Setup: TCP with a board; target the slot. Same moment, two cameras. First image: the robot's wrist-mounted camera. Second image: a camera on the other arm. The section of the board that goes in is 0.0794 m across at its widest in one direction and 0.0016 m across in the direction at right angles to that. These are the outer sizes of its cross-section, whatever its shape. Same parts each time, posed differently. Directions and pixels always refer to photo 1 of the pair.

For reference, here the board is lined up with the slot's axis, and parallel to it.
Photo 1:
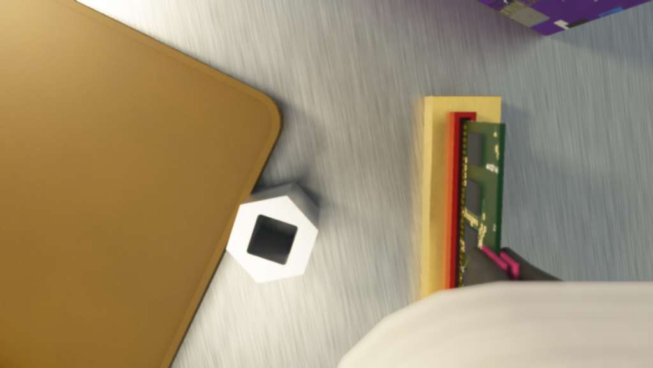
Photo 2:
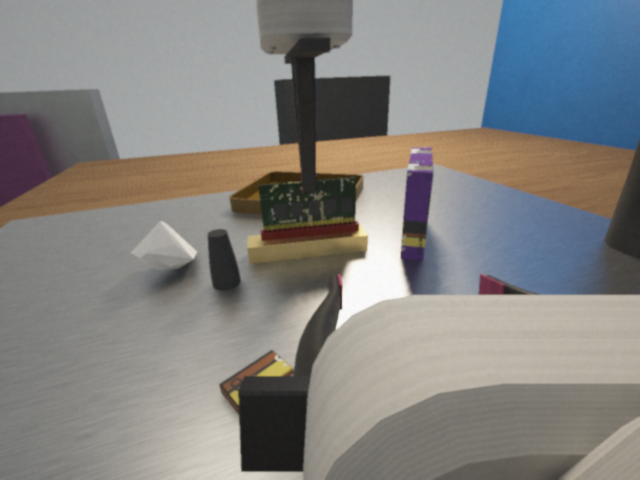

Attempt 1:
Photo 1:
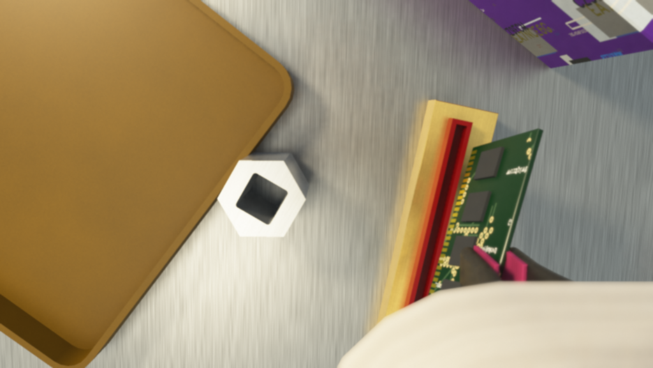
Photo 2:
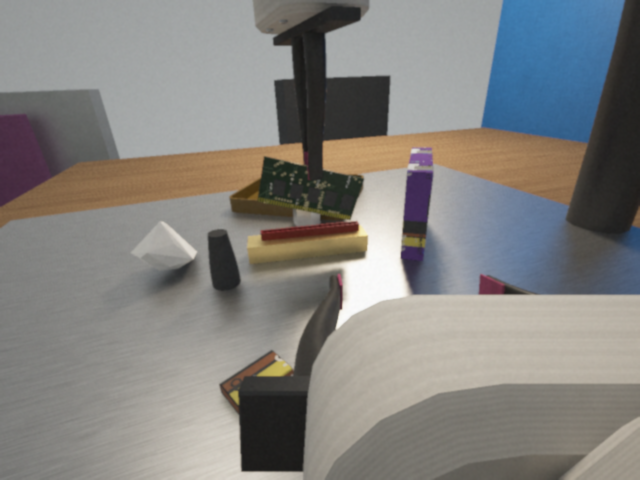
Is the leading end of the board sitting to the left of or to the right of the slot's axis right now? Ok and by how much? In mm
1 mm left

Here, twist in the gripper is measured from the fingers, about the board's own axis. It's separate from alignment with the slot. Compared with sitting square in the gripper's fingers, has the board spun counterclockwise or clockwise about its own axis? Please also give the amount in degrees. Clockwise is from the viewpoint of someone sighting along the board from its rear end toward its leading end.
19° clockwise

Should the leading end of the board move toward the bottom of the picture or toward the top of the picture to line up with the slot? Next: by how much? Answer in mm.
4 mm up

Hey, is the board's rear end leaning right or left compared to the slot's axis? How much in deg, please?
13° right

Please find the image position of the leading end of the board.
(440, 261)

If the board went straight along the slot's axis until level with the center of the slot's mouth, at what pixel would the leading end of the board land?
(432, 249)

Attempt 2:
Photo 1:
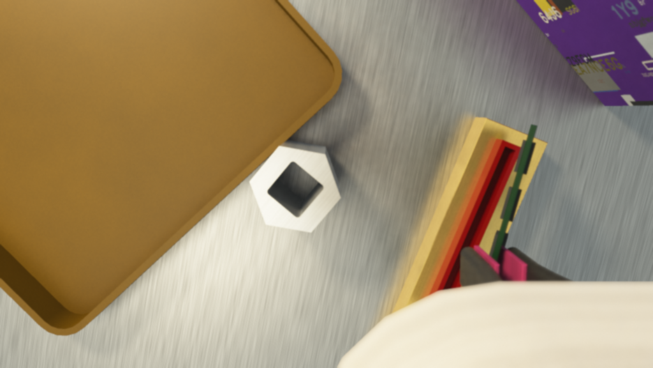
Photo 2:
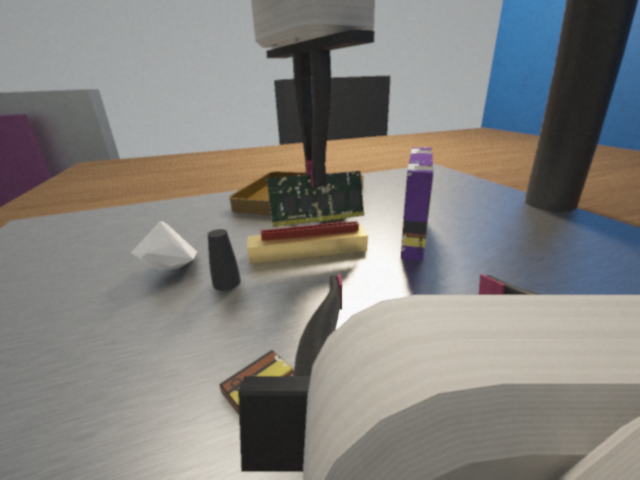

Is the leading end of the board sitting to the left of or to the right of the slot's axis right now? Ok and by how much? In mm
10 mm right

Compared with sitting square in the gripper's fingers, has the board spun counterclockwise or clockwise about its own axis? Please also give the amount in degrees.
16° clockwise

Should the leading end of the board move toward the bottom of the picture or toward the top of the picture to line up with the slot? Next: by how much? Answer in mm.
4 mm down

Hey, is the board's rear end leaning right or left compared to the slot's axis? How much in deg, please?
19° left

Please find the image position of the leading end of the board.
(496, 253)

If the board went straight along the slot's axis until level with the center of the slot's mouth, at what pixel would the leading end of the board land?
(490, 248)

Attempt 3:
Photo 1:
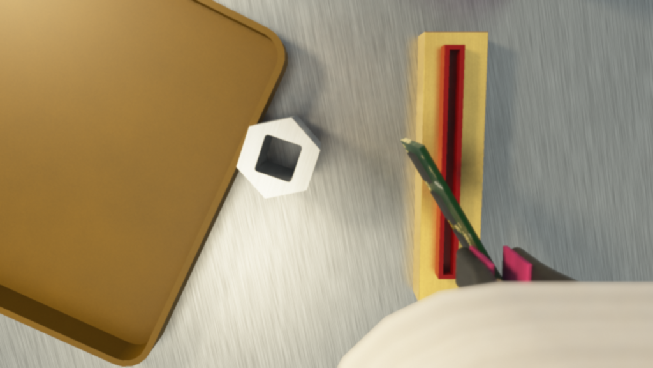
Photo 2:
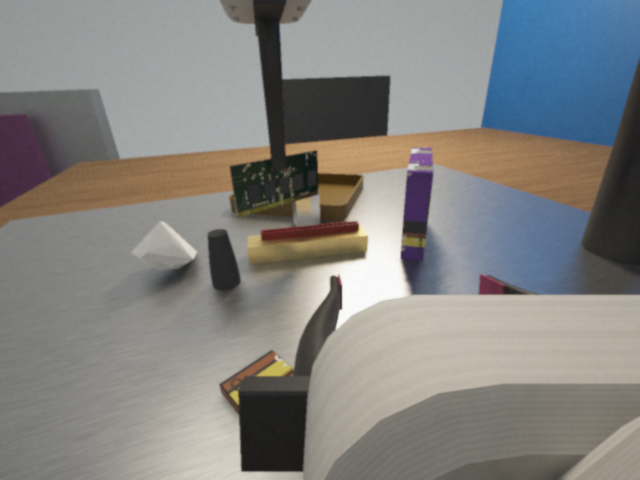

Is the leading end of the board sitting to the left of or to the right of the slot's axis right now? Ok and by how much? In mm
0 mm

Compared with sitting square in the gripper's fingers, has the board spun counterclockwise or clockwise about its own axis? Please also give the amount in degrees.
31° counterclockwise

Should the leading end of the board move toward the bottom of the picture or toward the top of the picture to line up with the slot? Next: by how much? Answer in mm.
23 mm up

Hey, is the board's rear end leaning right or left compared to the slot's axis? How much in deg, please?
0°

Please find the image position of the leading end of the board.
(463, 242)

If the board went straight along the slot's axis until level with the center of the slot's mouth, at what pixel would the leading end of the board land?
(449, 227)
